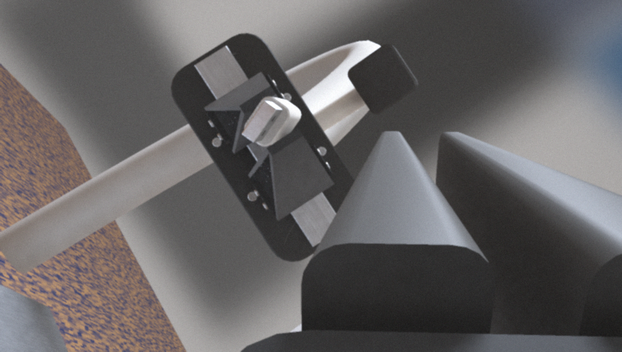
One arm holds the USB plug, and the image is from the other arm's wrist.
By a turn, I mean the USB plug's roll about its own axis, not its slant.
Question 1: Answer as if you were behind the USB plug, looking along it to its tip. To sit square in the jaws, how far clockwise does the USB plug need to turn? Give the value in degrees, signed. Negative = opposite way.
-21.4
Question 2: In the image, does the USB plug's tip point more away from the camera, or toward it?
Toward
